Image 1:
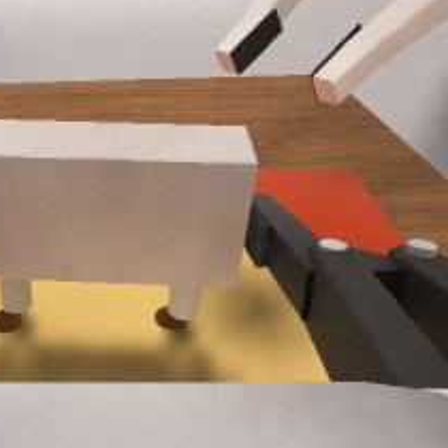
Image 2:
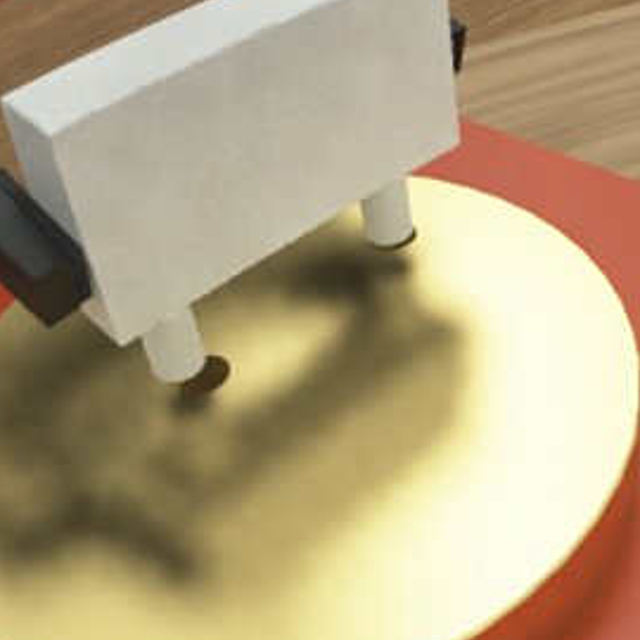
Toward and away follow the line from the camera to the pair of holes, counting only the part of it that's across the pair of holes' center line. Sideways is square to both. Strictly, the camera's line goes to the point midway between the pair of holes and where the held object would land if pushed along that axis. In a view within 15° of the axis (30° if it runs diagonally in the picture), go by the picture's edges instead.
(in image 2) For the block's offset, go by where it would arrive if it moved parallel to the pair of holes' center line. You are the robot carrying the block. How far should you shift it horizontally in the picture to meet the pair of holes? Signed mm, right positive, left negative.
+2 mm
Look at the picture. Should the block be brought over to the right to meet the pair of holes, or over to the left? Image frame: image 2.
right
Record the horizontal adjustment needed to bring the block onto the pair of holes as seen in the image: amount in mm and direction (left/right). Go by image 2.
2 mm right
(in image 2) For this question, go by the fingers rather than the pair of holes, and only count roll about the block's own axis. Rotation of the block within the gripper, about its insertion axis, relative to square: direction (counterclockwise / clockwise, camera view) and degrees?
clockwise, 4°
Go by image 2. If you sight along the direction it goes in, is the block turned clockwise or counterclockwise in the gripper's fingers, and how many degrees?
Clockwise, 4 degrees
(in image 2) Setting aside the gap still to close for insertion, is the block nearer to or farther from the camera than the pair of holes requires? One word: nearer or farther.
nearer
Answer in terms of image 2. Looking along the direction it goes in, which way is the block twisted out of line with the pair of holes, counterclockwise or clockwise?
It's twisted 5° clockwise out of line.
